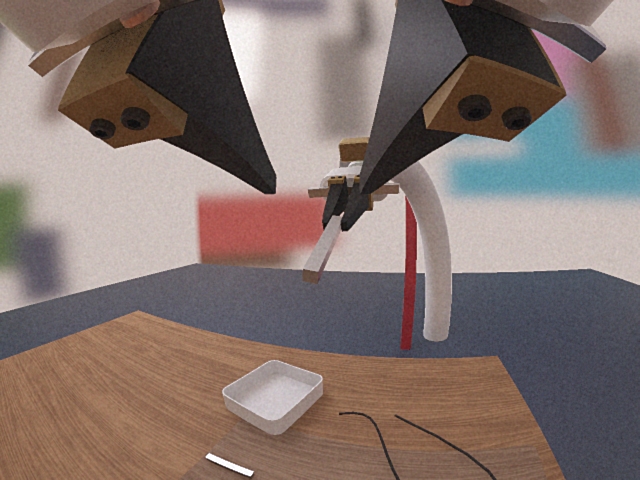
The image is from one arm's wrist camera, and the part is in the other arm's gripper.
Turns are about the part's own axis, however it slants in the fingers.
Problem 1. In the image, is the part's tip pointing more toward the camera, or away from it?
toward

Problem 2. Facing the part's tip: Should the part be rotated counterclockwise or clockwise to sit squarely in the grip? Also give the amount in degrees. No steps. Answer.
counterclockwise, 11°

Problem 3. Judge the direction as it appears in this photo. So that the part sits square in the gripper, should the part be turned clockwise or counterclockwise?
counterclockwise
